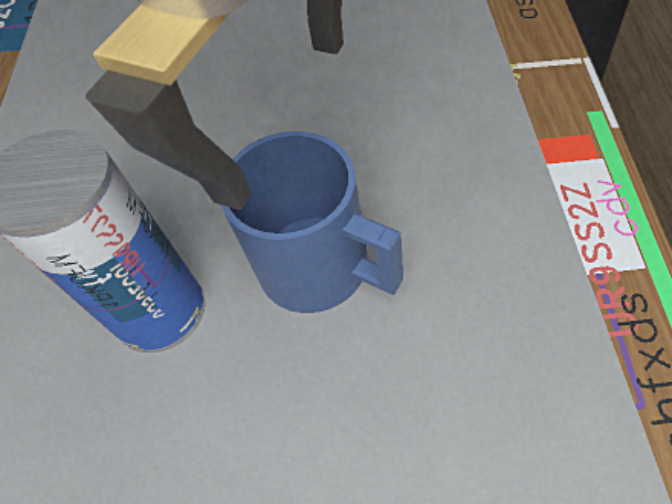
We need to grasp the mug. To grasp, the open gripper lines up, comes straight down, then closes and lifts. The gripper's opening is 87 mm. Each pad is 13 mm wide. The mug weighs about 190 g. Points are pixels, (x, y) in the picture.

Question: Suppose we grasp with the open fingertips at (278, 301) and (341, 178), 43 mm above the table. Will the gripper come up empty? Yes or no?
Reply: No
